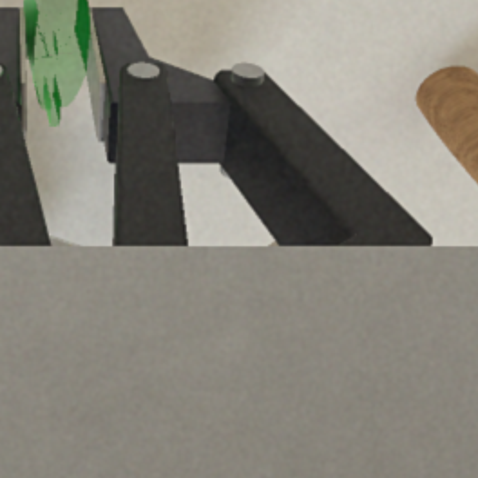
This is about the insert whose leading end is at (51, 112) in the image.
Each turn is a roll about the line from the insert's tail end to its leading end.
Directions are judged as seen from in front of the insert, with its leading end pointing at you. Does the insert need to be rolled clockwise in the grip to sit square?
No

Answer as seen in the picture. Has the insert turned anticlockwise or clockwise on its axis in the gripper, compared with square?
Anticlockwise

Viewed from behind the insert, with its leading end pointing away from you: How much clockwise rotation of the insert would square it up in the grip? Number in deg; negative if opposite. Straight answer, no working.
10
